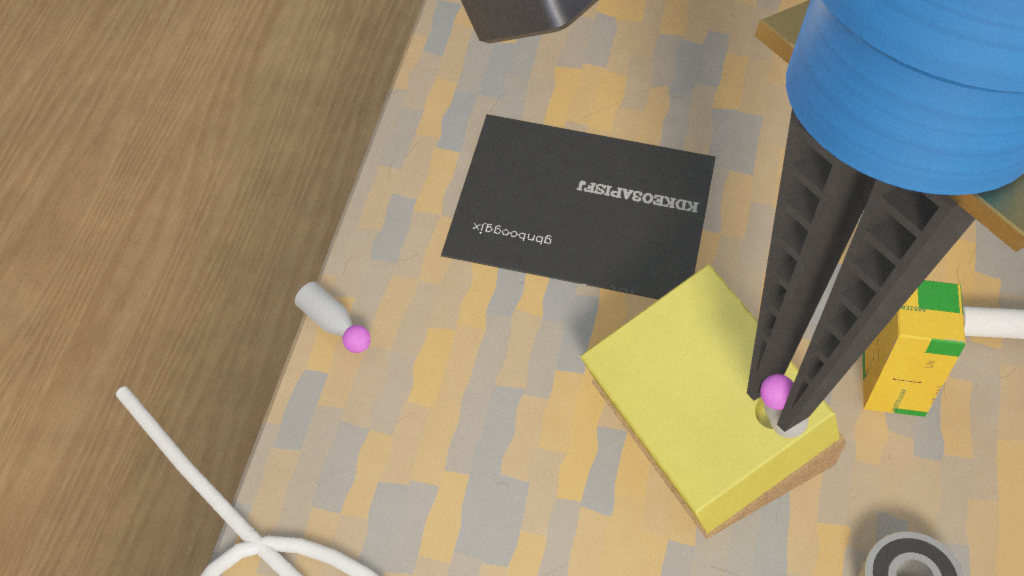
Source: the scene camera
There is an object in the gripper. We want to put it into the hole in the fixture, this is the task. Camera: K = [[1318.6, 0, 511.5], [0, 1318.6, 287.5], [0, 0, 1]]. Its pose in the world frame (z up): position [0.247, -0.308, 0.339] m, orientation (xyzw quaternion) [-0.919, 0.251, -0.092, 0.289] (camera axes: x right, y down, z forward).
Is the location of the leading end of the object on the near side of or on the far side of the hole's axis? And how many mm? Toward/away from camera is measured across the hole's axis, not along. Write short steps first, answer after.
Leading end at (789, 420), hole at (774, 410)
Gap along the axis ≈ 20.8 mm
Pushed straight in, it lands at (795, 439)
Its miss has a component of 32.8 px to the near side
Scale that way ≈ 2.78 px/mm
Offset = 32.8 / 2.78 = 11.8 mm
Final answer: near side, 11.8 mm

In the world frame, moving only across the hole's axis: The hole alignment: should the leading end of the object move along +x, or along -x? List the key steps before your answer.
Move right ≈ -4.1 mm, along [0.87, -0.38, 0.32]
Move to the far side ≈ 11.8 mm, along [0.35, 0.93, 0.13]
x: -4.1 × 0.87 + 11.8 × 0.35 = 0.6 mm
Final answer: +x

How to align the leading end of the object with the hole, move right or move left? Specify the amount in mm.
left, 4.1 mm

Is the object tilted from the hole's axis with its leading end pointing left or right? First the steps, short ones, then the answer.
Leading end at (789, 420)
30 mm back along its center line: (778, 392)
If it were straight, that would be at (781, 389)
The difference has a component of 3.4 px left
At about 3.29 px/mm, that's 3.4 / 3.29 = 1.0 mm
Its tail end leans asin(1.0 / 30) = 2° that way, so its leading end points right
Final answer: right

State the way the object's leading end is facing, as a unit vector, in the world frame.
[0.38, 0.01, -0.93]

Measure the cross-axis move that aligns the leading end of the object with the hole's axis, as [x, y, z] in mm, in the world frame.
[0.6, 12.5, 0.2]

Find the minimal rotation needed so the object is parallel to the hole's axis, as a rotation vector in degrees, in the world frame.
[0, 2, 0]
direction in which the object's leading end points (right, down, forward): [0.30, 0.37, 0.88]
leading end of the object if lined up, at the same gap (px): (768, 390)
